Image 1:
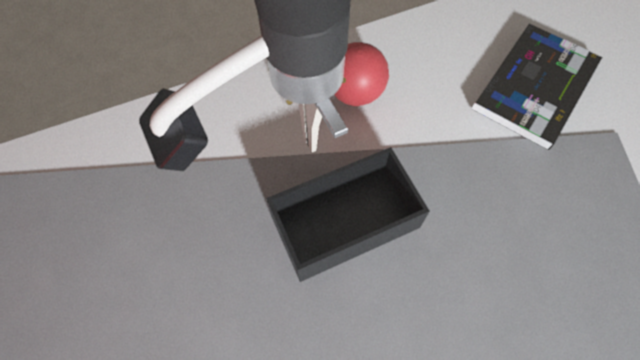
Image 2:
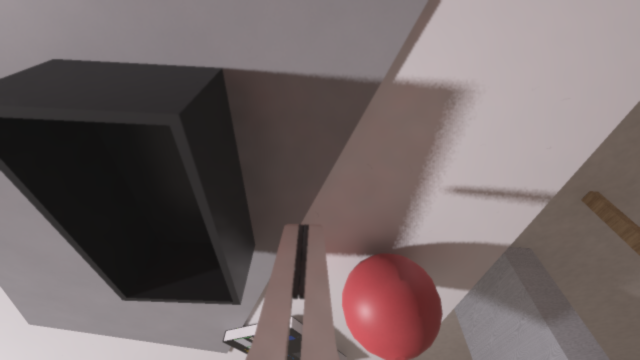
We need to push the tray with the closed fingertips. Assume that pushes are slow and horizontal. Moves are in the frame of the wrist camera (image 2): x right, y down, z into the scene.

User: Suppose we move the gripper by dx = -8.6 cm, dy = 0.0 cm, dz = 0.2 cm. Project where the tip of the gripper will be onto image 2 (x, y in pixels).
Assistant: (128, 225)

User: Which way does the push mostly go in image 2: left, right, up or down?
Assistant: left

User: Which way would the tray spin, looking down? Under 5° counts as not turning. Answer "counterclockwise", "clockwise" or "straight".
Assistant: straight

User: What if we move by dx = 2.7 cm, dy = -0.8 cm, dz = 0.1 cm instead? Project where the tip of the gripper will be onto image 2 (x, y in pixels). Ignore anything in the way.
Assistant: (359, 209)

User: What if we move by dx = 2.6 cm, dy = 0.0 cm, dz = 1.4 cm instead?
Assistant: (354, 222)

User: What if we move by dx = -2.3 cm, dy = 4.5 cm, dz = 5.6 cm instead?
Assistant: (275, 277)

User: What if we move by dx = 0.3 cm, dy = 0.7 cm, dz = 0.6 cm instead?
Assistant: (311, 238)

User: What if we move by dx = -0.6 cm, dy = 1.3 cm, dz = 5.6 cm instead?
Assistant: (300, 230)

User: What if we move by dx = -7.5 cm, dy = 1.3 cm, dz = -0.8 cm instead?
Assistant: (136, 258)

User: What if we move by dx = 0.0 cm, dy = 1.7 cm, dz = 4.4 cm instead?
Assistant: (308, 241)
